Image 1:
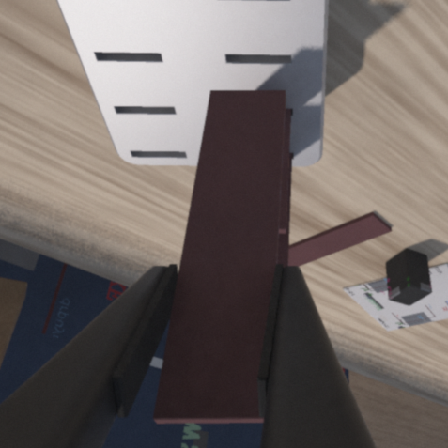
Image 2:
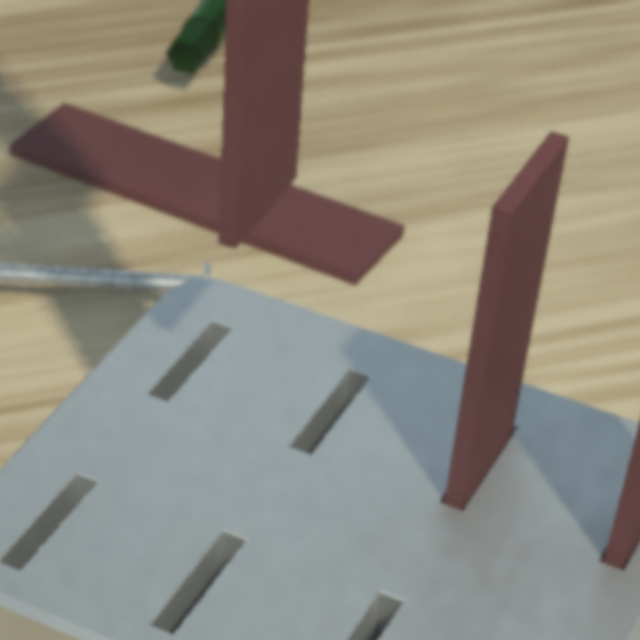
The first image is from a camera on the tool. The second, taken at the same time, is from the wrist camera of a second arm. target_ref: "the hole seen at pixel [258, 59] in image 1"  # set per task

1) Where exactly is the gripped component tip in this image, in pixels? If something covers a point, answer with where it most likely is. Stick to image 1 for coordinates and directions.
(248, 93)
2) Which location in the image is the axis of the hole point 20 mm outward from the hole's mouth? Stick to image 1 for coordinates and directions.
(254, 103)
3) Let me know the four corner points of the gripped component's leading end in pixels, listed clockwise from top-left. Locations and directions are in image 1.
(210, 89), (285, 89), (286, 96), (211, 97)
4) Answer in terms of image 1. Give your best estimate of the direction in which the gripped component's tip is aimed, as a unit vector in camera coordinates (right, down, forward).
[-0.01, -0.77, 0.63]
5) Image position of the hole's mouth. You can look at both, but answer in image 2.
(331, 410)
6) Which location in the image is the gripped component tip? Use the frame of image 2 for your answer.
(258, 211)
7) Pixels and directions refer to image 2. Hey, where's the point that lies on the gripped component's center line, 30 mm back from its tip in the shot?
(268, 14)
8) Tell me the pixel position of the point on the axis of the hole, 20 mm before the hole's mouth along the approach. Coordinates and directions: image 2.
(341, 302)
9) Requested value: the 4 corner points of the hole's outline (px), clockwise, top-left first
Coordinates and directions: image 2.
(350, 368), (370, 375), (311, 453), (289, 446)
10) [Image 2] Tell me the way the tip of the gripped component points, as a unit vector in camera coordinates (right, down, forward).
[-0.02, 0.69, 0.73]
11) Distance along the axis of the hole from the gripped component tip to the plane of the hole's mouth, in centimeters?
3.05 cm
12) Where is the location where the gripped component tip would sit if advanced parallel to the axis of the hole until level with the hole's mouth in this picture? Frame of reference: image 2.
(249, 379)
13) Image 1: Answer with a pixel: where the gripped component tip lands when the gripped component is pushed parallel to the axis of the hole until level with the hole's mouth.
(256, 23)
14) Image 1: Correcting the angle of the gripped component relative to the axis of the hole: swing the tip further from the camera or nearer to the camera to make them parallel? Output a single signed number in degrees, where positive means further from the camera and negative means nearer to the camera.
0
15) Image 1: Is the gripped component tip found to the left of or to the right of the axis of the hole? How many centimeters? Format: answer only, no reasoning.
Left, 0.19 cm
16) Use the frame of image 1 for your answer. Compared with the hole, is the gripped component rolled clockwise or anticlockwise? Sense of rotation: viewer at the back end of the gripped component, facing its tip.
Anticlockwise
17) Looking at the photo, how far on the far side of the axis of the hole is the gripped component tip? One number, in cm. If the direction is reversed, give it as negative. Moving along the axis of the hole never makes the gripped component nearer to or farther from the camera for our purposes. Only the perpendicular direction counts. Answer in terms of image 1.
-1.39
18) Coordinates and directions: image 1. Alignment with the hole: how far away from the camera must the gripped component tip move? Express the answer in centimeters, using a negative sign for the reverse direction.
+1.39
